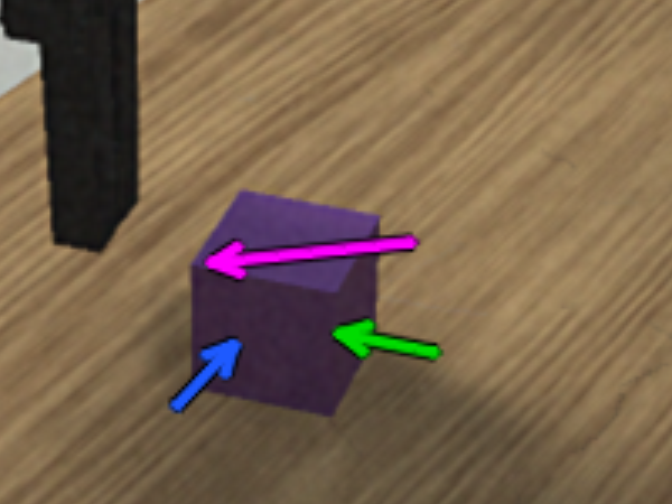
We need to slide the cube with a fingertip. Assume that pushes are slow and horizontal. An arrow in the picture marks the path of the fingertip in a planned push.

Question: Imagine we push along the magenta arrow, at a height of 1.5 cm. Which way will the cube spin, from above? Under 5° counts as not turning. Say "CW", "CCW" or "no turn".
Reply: CCW
